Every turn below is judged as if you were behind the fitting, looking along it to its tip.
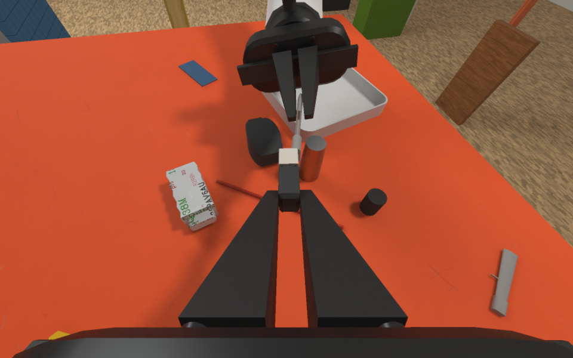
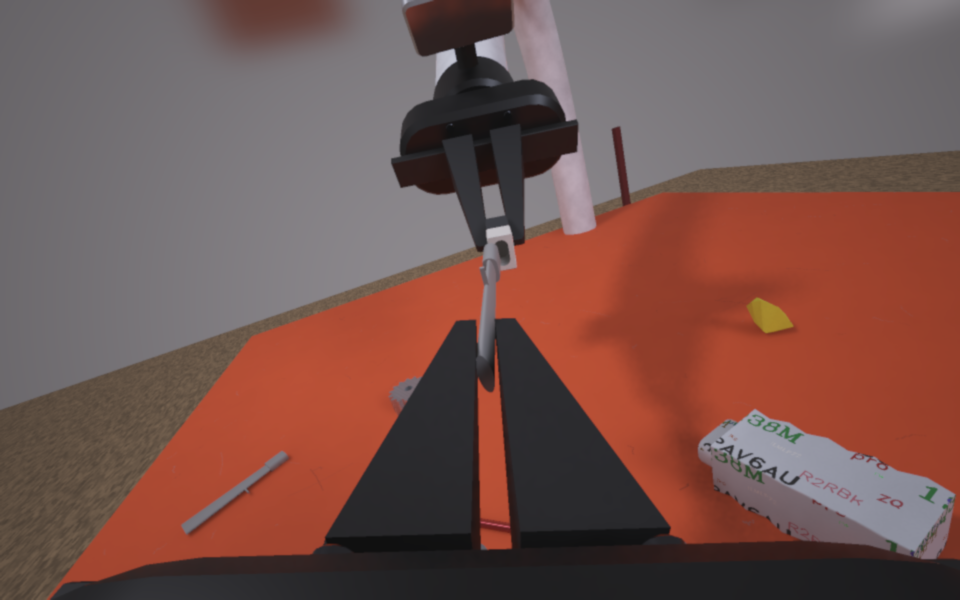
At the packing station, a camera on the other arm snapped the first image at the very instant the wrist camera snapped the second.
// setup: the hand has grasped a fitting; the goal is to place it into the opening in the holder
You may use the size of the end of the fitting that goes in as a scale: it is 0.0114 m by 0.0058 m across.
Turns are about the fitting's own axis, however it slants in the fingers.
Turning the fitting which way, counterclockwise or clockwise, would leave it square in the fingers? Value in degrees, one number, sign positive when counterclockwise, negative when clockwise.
-11
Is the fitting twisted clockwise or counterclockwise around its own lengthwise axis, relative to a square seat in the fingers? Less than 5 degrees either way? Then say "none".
Counterclockwise
